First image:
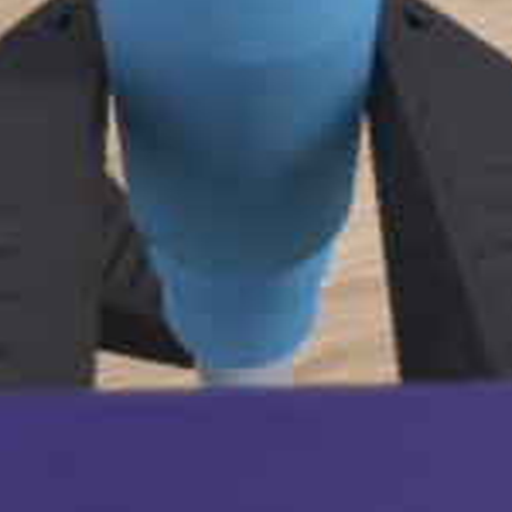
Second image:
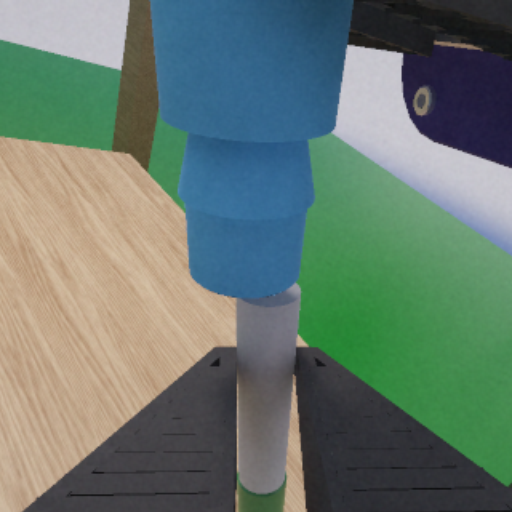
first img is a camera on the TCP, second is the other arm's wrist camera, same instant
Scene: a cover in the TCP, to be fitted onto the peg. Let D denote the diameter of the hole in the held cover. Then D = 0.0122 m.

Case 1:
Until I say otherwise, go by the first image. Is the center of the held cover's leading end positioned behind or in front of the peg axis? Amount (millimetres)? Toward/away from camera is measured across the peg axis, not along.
4.6 mm behind
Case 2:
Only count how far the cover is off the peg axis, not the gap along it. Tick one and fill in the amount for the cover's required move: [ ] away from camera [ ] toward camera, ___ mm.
Toward camera, 4.6 mm
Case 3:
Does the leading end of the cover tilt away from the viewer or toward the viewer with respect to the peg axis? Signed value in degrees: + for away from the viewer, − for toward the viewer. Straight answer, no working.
0.9
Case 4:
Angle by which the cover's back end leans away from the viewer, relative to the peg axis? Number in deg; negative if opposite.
-0.9
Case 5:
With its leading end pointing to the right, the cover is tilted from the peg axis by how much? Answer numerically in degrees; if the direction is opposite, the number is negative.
2.6
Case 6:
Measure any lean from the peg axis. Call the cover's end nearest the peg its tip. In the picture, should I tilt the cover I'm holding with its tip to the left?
Yes
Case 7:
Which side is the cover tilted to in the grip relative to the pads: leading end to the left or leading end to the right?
right
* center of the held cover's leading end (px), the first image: (241, 298)
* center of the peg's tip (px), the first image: (243, 354)
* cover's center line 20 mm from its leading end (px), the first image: (240, 196)
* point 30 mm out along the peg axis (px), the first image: (256, 201)
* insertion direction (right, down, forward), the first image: [-0.04, 0.72, 0.70]
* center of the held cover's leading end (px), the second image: (244, 269)
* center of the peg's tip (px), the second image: (268, 289)
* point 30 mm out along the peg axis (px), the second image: (275, 94)
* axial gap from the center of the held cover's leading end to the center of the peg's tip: 4.9 mm
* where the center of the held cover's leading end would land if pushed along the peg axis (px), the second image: (244, 295)
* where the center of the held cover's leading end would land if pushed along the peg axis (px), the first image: (239, 319)
